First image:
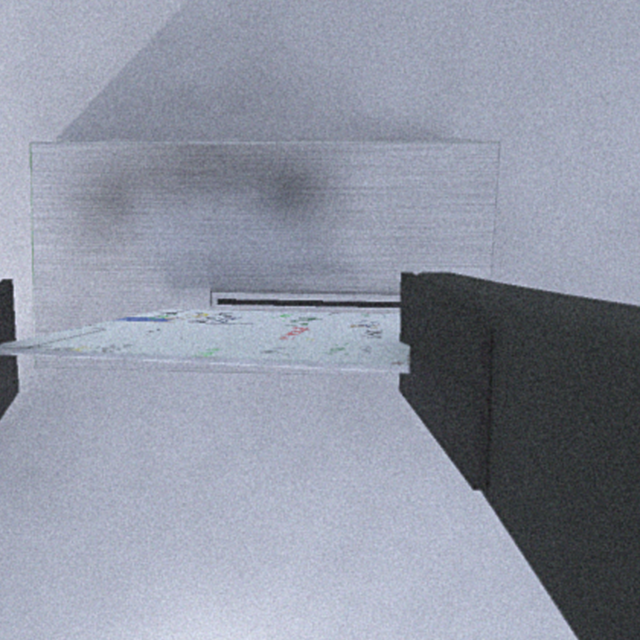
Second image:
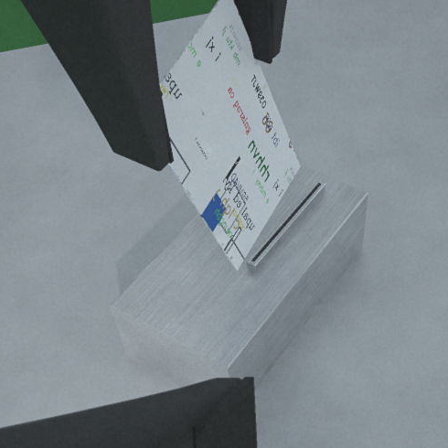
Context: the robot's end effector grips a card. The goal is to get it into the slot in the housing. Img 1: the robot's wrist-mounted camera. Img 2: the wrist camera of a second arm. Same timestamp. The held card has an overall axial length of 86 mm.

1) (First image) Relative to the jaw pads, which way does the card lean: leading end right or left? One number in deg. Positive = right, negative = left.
+14
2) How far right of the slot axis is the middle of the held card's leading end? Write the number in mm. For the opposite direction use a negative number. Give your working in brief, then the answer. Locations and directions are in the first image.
Leading end at (281, 313), slot at (332, 303)
Gap along the axis ≈ 13.2 mm
Pushed straight in, it lands at (276, 300)
Its miss has a component of 56.0 px left
Scale that way ≈ 4.25 px/mm
Offset = 56.0 / 4.25 = 13.2 mm
=> -13.2
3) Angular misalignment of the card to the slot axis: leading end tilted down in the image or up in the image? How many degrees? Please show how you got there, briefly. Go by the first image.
Leading end at (281, 313)
50 mm back along its center line: (237, 333)
If it were straight, that would be at (312, 384)
The difference has a component of 45.6 px up in the image
At about 5.87 px/mm, that's 45.6 / 5.87 = 7.8 mm
Its tail end leans asin(7.8 / 50) = 9° that way, so its leading end points down in the image
=> 9° down
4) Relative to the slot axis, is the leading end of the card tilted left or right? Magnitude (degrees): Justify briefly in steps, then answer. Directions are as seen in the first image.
Leading end at (281, 313)
50 mm back along its center line: (237, 333)
If it were straight, that would be at (312, 384)
The difference has a component of 75.9 px left
At about 6.15 px/mm, that's 75.9 / 6.15 = 12.3 mm
Its tail end leans asin(12.3 / 50) = 14° that way, so its leading end points right
=> 14° right
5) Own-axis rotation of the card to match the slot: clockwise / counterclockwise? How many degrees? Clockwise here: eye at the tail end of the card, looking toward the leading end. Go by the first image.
2° clockwise
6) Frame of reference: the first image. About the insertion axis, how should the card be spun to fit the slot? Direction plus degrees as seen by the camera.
CW 2°
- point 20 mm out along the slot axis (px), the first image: (347, 324)
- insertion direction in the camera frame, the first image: [0.10, -0.15, 0.98]
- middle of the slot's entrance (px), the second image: (287, 220)
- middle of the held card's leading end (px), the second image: (269, 217)
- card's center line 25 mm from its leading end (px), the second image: (249, 178)
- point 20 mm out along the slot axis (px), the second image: (287, 185)
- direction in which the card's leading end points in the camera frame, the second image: [0.24, 0.43, 0.87]
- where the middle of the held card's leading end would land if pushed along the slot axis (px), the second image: (270, 239)
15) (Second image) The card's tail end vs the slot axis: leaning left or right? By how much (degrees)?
16° left
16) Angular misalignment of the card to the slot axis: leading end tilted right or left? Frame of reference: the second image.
right
